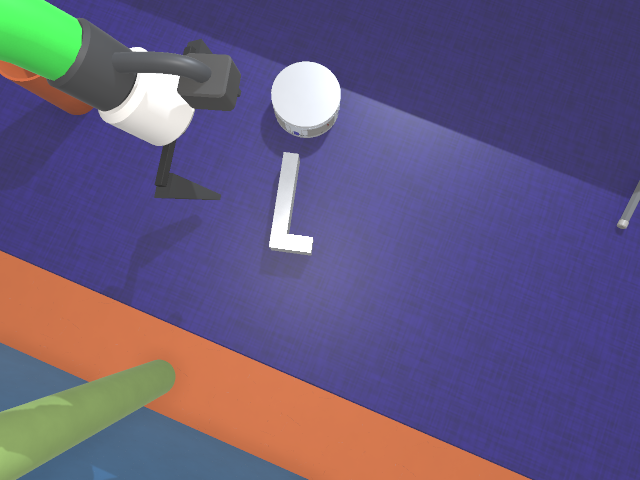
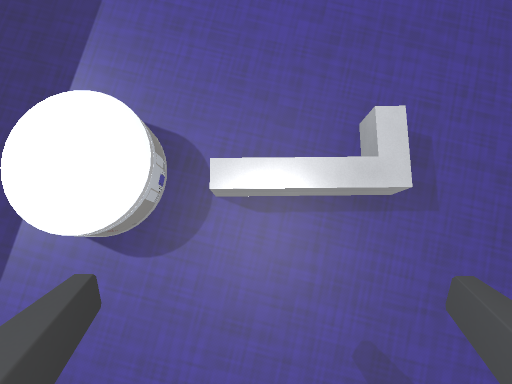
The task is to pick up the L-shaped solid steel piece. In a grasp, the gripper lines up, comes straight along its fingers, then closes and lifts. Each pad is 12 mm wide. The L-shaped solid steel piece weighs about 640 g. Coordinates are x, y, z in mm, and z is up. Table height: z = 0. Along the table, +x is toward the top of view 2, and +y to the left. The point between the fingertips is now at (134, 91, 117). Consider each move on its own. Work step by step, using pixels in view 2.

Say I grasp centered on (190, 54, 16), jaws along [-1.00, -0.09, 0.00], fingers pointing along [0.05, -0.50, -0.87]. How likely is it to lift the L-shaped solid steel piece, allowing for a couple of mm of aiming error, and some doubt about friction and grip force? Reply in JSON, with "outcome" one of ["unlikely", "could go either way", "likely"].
Open fingertips: (313, 98) and (334, 259)
Their height above the table: 16 mm
Way in: clear.
The fingers overlap it by 20 mm from their tips.
Width at the pads: 19 mm
Once gripped, the pads press on it head-on.
Weight: about 640 g
Center of mass: (322, 169)
The pads can hold that.
Answer: {"outcome": "likely"}

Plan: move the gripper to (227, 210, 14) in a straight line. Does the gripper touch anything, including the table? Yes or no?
Path of the gripper's tip: (273, 290) to (79, 120)
Height above the table: 117 mm to 14 mm
After 142 mm, a finger hits the can at (12, 147).
Answer: Yes

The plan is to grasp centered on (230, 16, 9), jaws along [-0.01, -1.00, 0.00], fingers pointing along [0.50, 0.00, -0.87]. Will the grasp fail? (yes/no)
Open fingertips: (298, 119) and (453, 120)
Their height above the table: 9 mm
Way in: clear.
The fingers overlap it by 29 mm from their tips.
Width at the pads: 18 mm
Once gripped, the pads press on it head-on.
Weight: about 640 g
Center of mass: (322, 169)
The pads can hold that.
Answer: no

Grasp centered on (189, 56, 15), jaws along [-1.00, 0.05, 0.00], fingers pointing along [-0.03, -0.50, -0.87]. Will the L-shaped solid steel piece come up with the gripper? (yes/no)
Open fingertips: (317, 261) and (321, 100)
Their height above the table: 15 mm
Way in: clear.
The fingers overlap it by 22 mm from their tips.
Width at the pads: 19 mm
Once gripped, the pads press on it head-on.
Weight: about 640 g
Center of mass: (322, 169)
The pads can hold that.
Answer: yes

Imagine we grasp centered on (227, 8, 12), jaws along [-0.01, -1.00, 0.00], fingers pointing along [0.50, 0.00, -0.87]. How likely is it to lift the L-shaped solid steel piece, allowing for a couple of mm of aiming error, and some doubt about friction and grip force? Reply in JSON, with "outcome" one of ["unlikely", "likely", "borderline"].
Open fingertips: (310, 121) and (468, 122)
Their height above the table: 12 mm
Way in: clear.
The fingers overlap it by 25 mm from their tips.
Width at the pads: 18 mm
Once gripped, the pads press on it head-on.
Weight: about 640 g
Center of mass: (322, 169)
The pads can hold that.
Answer: {"outcome": "likely"}

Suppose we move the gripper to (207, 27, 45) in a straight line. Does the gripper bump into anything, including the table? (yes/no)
Path of the gripper's tip: (273, 290) to (381, 133)
Height above the table: 117 mm to 45 mm
Nothing is in the way.
Answer: no

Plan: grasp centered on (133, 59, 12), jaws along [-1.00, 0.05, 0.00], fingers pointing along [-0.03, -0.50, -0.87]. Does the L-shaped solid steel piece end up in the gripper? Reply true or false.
Open fingertips: (314, 359) and (317, 185)
Their height above the table: 12 mm
Way in: a finger hits the L-shaped solid steel piece at (296, 178).
Answer: false

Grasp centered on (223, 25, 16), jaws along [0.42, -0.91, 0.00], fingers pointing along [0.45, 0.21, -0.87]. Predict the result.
Open fingertips: (294, 158) and (436, 93)
Their height above the table: 16 mm
Way in: a finger hits the L-shaped solid steel piece at (307, 173).
Answer: A finger hits the L-shaped solid steel piece on the way in.
